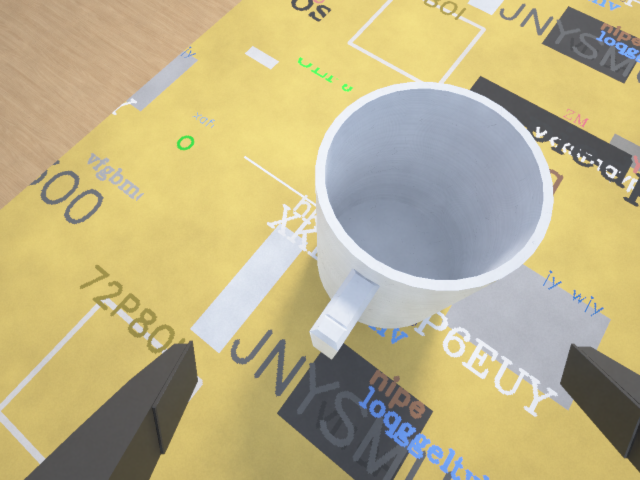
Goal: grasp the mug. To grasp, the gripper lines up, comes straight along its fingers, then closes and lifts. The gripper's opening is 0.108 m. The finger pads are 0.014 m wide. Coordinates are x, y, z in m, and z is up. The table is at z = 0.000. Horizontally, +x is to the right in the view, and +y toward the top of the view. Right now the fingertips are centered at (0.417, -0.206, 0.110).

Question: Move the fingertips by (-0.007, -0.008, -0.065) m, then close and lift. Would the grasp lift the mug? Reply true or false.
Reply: false

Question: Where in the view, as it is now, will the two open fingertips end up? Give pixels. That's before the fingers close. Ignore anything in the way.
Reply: (223, 383) and (462, 385)

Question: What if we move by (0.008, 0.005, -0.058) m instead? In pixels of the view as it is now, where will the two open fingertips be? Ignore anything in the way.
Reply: (256, 353) and (498, 355)
